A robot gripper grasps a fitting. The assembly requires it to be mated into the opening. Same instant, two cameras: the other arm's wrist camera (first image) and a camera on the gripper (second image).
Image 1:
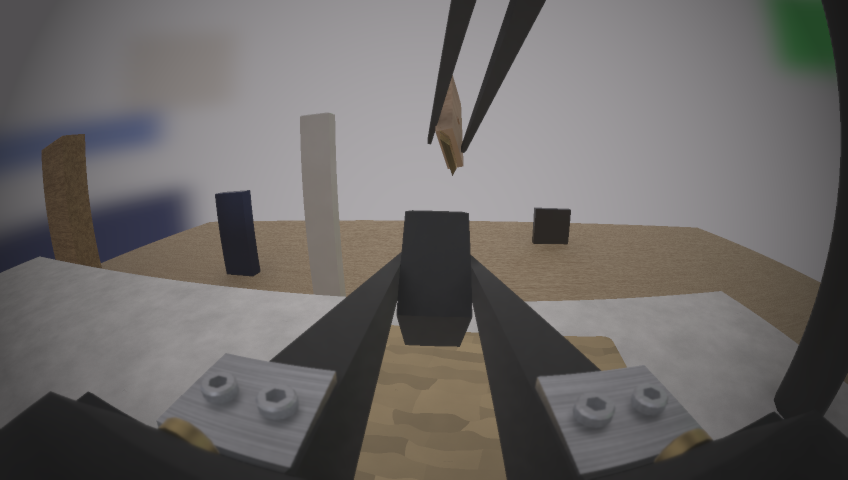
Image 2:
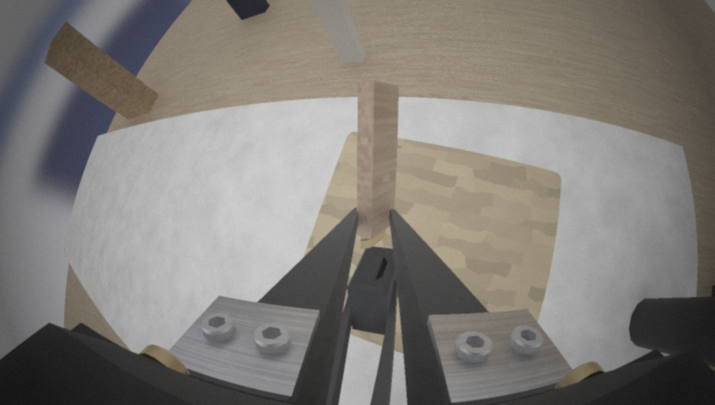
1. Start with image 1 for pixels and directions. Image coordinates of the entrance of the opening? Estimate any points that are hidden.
[447, 234]
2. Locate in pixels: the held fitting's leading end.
[449, 157]
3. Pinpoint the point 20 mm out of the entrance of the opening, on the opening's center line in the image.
[447, 199]
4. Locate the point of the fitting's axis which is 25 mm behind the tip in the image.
[450, 130]
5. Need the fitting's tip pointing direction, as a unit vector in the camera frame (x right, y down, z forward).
[-0.07, 0.77, -0.63]
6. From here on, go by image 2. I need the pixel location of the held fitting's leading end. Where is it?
[375, 241]
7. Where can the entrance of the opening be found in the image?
[382, 267]
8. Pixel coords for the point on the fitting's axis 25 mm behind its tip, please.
[377, 194]
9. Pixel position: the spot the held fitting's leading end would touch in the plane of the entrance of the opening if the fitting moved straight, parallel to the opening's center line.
[377, 285]
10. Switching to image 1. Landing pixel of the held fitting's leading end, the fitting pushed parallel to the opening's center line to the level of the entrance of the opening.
[450, 212]
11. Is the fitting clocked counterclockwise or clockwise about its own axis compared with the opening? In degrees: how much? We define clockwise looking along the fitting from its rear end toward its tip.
17° clockwise
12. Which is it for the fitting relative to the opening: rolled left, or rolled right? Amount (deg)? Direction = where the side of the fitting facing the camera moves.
17° left
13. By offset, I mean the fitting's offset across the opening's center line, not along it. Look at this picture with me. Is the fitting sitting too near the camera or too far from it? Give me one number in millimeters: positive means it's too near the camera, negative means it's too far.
+16 mm
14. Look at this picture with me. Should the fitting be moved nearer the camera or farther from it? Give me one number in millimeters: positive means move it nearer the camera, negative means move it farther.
-16 mm
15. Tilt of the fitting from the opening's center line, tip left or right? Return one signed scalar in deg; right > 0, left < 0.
-1
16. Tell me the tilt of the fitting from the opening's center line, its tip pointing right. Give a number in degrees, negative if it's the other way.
-1
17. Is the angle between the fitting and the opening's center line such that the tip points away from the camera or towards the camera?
Towards
